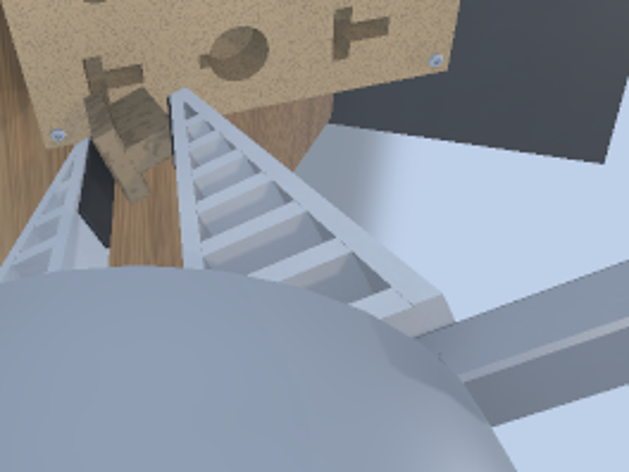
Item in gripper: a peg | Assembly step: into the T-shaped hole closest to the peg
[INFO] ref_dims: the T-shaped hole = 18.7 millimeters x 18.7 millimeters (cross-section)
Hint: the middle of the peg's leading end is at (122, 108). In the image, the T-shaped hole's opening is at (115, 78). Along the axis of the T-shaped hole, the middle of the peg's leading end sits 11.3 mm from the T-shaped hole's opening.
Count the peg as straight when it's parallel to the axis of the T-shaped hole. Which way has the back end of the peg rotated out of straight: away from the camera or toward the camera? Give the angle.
Toward the camera, 19°
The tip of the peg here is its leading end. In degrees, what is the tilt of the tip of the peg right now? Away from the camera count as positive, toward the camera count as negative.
+19°
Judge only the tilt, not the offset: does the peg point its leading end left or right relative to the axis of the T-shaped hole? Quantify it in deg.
Left, 4 deg
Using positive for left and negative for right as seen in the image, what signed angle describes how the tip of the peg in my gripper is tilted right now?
4°
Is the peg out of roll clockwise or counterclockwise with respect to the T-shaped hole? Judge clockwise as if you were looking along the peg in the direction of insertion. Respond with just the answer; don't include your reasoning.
Counterclockwise
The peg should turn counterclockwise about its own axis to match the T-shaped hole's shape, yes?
No
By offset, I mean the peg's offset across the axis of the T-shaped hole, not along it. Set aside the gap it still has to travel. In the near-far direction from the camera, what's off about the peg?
It's too far from the camera.
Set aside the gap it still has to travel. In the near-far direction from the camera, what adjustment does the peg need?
Move it nearer the camera.
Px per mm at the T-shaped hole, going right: 3.0
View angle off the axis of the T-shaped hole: 29 deg
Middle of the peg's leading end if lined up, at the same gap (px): (118, 95)
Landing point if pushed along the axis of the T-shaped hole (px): (119, 91)
